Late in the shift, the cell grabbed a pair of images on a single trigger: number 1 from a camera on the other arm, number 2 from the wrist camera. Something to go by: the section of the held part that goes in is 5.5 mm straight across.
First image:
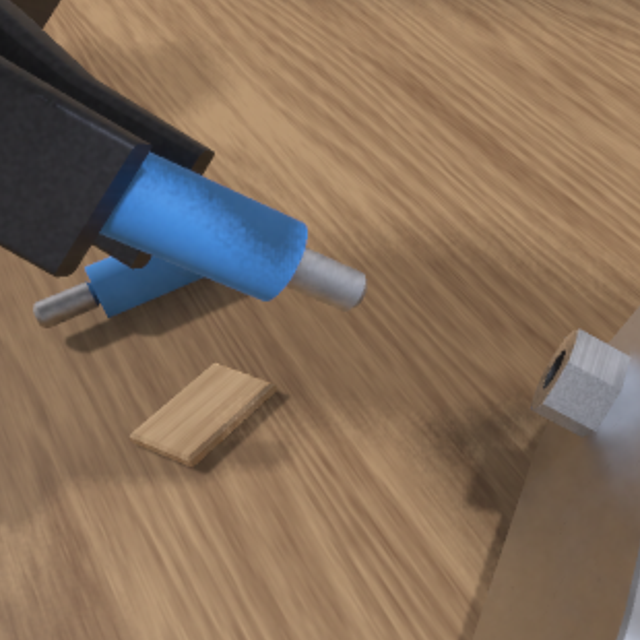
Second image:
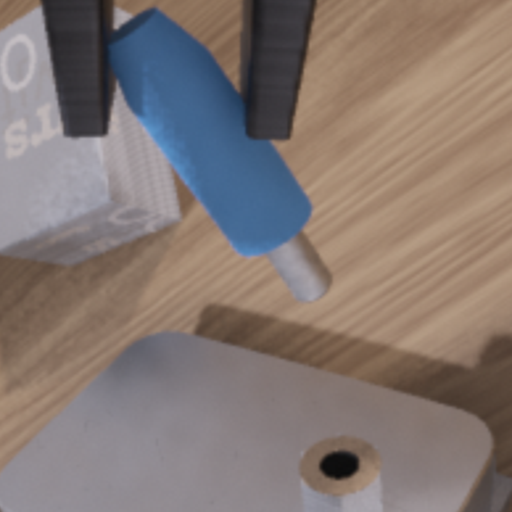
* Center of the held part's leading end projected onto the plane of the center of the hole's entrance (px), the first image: (541, 392)
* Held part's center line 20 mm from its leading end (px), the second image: (232, 168)

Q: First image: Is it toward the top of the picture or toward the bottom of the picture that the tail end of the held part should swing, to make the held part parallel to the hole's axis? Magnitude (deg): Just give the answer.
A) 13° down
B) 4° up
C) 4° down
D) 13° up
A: B

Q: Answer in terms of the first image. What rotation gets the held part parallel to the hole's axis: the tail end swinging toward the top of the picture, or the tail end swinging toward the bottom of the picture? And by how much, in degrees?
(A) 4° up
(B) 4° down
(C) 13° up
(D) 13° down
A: A

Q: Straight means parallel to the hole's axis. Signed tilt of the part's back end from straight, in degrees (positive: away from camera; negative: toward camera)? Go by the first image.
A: -21°

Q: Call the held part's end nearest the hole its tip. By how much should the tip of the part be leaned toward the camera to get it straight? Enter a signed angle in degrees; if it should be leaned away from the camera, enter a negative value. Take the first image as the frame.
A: 21°
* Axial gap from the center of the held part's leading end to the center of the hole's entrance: 27.4 mm

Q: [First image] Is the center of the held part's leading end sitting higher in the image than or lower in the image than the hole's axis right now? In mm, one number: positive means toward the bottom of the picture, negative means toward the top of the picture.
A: 3.5
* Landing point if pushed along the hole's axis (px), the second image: (336, 447)
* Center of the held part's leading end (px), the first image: (358, 294)
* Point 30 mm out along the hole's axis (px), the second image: (318, 289)
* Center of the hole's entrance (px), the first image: (554, 369)
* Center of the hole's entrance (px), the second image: (340, 464)
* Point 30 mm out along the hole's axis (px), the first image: (354, 260)
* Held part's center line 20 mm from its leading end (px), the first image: (216, 232)
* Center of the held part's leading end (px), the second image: (316, 291)
